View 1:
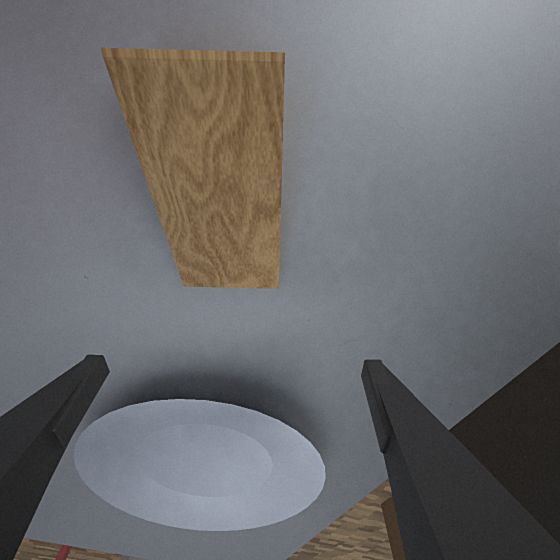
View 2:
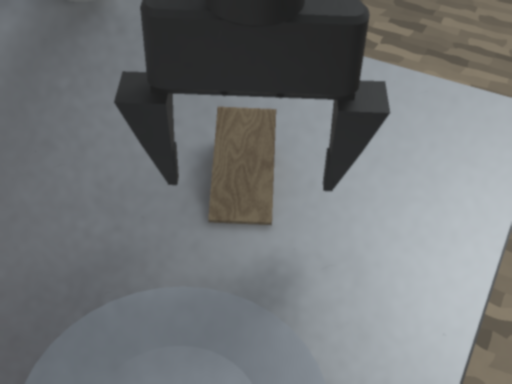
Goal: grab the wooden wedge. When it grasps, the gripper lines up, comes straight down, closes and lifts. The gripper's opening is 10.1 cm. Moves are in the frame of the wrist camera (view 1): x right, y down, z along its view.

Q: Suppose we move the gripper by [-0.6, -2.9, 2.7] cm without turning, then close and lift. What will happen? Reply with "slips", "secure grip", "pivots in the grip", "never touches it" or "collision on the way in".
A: never touches it

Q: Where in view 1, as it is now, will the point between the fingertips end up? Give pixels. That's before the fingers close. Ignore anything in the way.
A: [231, 290]

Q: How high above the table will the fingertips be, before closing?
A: 1.0 cm

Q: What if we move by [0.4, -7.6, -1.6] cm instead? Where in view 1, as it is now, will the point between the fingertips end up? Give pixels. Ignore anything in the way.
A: [241, 159]

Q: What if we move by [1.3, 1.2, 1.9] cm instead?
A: [268, 380]

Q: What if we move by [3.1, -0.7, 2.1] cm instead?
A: [308, 337]

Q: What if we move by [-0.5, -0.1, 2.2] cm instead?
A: [230, 351]
